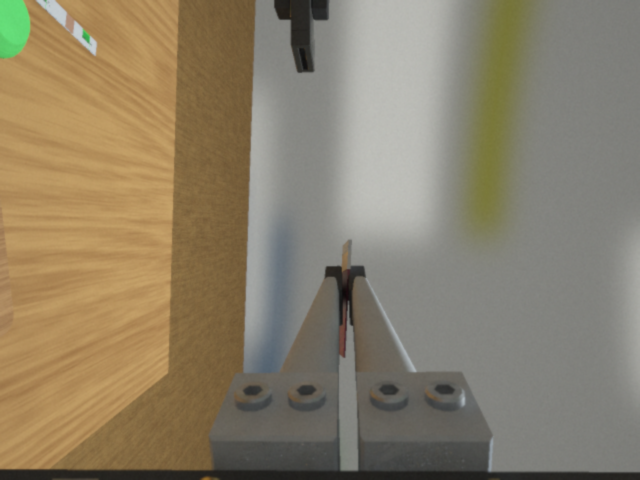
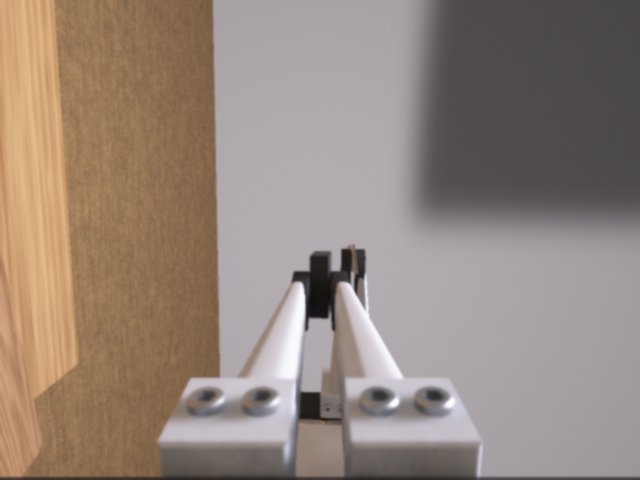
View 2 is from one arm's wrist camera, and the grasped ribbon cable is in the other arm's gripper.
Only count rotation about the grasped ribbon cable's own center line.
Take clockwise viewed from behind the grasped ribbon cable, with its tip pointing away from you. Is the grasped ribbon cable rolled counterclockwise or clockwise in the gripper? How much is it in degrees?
clockwise, 7°
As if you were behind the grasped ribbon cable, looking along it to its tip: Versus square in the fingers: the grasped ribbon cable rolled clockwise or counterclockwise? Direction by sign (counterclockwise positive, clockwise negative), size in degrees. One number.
-7
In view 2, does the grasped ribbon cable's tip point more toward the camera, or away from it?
toward
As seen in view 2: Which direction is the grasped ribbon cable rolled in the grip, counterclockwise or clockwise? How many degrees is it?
counterclockwise, 7°
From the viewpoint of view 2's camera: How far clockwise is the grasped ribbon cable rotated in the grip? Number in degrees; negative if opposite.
-7
